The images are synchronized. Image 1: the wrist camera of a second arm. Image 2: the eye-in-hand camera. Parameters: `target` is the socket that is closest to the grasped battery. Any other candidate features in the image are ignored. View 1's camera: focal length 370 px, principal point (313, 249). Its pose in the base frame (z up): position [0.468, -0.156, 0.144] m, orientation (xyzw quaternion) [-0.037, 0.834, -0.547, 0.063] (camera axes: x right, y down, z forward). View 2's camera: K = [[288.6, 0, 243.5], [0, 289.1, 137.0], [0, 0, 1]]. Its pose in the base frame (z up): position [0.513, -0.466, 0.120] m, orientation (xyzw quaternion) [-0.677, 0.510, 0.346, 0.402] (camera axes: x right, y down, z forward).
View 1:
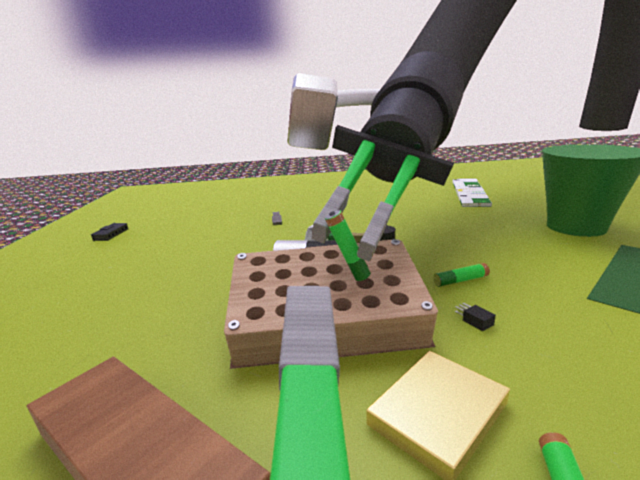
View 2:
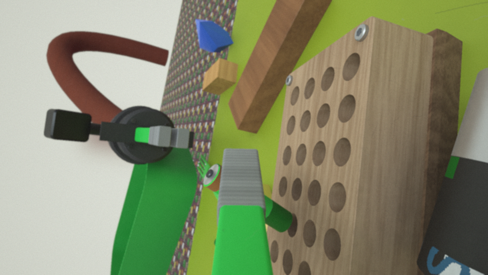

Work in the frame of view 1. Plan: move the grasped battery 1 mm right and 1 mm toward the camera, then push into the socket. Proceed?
Not yet. Swing the grasped battery's tail end 25° right and 10° toward the camera, pivoting on its leading end. Then make that move, and guide it straight in.
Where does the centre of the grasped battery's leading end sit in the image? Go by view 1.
(363, 276)
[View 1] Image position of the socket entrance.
(365, 283)
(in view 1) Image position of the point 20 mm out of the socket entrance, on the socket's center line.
(366, 256)
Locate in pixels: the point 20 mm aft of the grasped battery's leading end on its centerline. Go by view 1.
(349, 249)
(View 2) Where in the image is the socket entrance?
(292, 225)
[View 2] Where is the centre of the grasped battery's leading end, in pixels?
(284, 221)
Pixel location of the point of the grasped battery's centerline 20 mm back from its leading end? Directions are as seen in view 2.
(253, 201)
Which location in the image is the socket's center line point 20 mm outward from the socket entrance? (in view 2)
(251, 220)
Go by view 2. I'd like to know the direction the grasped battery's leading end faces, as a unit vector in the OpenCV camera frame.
[0.73, 0.55, 0.40]
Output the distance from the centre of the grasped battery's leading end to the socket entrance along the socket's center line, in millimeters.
5
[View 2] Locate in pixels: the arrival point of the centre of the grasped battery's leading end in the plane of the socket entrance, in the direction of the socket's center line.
(293, 222)
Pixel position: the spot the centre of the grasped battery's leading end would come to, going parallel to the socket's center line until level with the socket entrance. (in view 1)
(362, 282)
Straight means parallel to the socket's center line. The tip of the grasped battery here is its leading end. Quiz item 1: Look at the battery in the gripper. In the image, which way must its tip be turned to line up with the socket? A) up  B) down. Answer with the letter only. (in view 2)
A
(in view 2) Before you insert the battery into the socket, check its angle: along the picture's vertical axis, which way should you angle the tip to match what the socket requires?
Up
